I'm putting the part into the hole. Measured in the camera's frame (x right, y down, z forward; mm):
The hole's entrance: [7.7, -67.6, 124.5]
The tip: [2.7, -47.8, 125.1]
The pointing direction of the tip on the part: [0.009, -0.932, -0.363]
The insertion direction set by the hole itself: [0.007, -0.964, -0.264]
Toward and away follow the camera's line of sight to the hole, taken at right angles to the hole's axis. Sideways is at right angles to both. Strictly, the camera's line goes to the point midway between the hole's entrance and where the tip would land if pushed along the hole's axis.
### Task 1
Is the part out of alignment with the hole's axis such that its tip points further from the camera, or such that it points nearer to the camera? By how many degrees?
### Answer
Nearer, 6 degrees
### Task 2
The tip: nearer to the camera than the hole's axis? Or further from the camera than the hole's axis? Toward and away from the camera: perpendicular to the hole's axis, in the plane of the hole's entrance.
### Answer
Nearer
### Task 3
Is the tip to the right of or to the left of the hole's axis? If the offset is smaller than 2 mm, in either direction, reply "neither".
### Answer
Left
